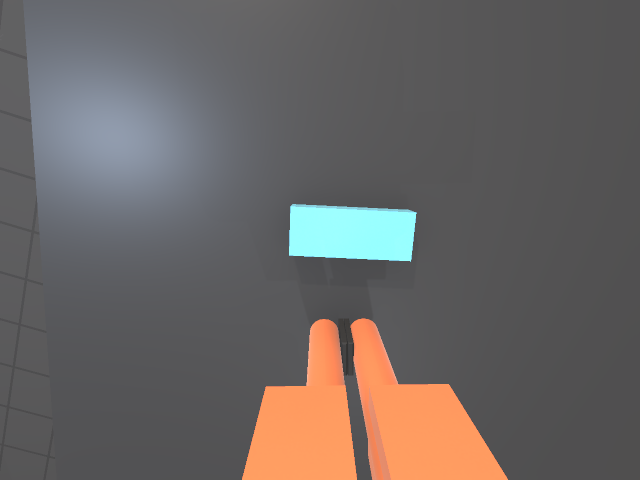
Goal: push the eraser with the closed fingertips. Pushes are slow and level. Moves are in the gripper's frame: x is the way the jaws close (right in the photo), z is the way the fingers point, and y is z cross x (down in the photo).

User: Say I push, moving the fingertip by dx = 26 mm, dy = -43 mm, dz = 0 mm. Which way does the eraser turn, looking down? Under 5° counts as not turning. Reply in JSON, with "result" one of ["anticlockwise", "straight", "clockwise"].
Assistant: {"result": "anticlockwise"}
